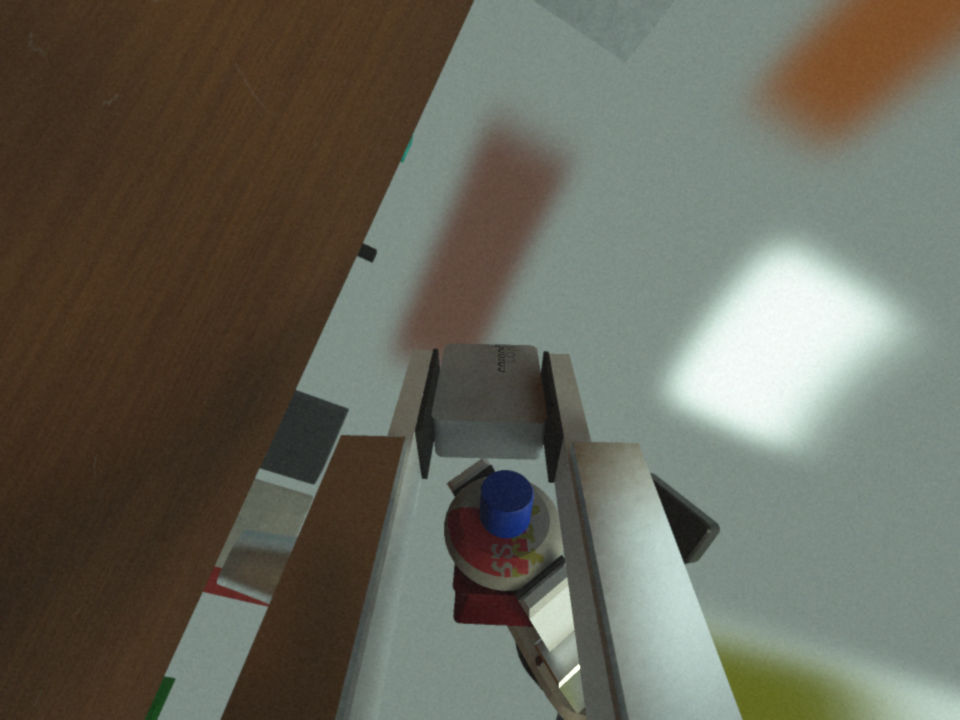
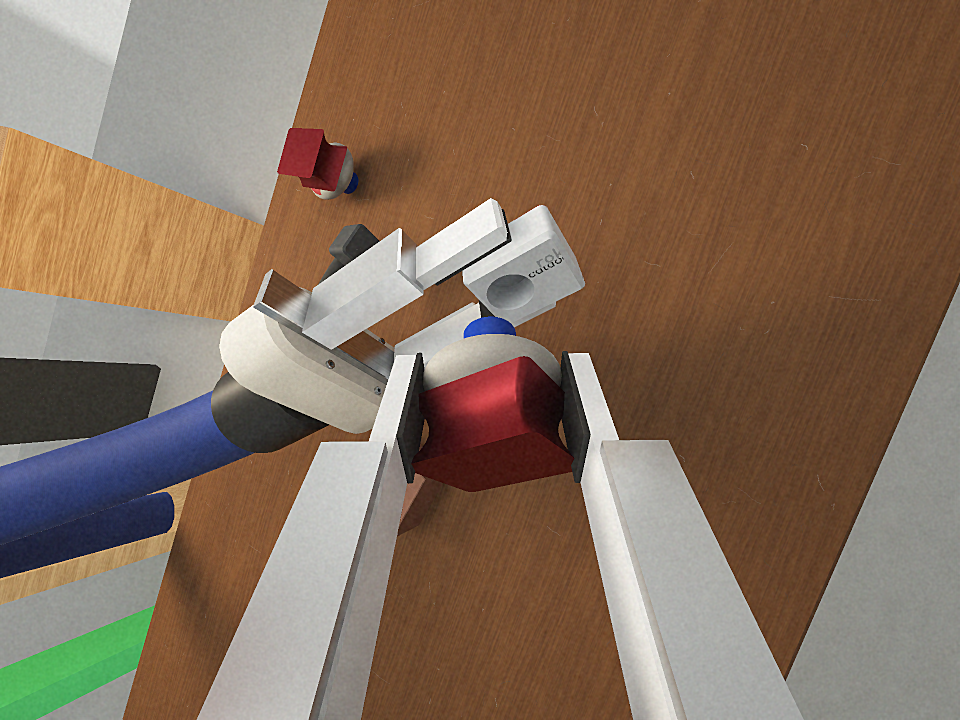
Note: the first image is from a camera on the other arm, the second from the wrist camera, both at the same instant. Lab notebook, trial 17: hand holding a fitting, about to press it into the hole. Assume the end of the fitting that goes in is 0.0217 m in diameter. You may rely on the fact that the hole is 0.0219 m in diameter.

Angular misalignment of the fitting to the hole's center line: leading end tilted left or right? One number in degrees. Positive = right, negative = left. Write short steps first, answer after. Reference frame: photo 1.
Leading end at [507, 489]
50 mm back along its center line: [500, 560]
If it were straight, that would be at [502, 552]
The difference has a component of 1.8 px left
At about 2.1 px/mm, that's 1.8 / 2.1 = 0.9 mm
Its back end leans asin(0.9 / 50) = 1° that way, so its leading end points right
So: +1
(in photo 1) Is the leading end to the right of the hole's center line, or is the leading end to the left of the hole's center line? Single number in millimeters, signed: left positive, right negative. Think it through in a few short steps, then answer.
Leading end at [507, 489], hole at [491, 431]
Gap along the axis ≈ 23.3 mm
Pushed straight in, it lands at [509, 451]
Its miss has a component of 19.3 px right
Scale that way ≈ 2.63 px/mm
Offset = 19.3 / 2.63 = 7.3 mm
So: -7.3
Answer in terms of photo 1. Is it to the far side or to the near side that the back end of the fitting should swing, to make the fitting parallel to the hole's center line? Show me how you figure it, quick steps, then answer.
Leading end at [507, 489]
50 mm back along its center line: [500, 560]
If it were straight, that would be at [502, 552]
The difference has a component of 8.3 px to the near side
At about 2.13 px/mm, that's 8.3 / 2.13 = 3.9 mm
Its back end leans asin(3.9 / 50) = 4° that way, so its leading end points to the far side
So: far side
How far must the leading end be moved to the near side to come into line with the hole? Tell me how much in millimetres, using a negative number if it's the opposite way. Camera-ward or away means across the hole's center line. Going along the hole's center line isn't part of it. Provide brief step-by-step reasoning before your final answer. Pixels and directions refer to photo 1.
Photo 1: leading end at [507, 489], hole at [491, 431]
Photo 2: leading end at [489, 332], hole at [510, 292]
Let g be the gap along the axis, d the offset away from photo 1's camera, and s the offset to the right in photo 1
s ≈ 7.3 mm
In photo 1 it looks 22.9 mm out along the axis: 0.68 g - 0.74 d + 0.03 s = 22.9
In photo 2 it looks -11.6 mm across the axis (right is positive): 0.91 d - 0.42 s = -11.6
Solving: g = 23.1 mm, d = -9.4 mm
So: -9.4
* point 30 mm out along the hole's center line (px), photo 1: [490, 479]
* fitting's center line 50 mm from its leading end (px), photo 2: [495, 449]
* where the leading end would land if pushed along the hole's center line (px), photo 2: [484, 293]
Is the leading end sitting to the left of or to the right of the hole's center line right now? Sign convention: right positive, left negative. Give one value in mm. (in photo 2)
-11.7
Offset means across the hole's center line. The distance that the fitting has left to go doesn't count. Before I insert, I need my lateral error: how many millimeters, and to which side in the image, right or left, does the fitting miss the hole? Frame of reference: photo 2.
11.7 mm, left
